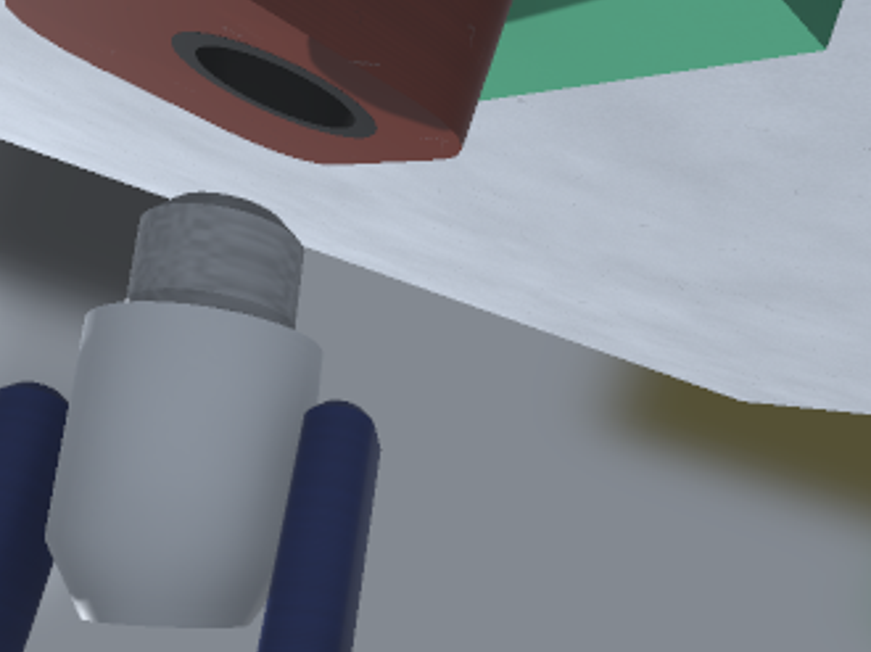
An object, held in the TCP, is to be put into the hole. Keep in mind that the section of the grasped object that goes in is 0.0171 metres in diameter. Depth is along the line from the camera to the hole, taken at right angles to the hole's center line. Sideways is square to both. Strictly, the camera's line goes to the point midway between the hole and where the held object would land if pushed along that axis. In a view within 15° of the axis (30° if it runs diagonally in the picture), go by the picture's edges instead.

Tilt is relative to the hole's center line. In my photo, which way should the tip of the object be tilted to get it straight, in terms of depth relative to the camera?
Toward the camera

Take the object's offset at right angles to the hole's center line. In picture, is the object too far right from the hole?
No

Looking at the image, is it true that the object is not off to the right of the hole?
Yes

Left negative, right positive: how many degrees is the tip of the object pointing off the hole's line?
-9°

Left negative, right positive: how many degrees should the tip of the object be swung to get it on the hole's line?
9°

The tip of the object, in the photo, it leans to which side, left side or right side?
left
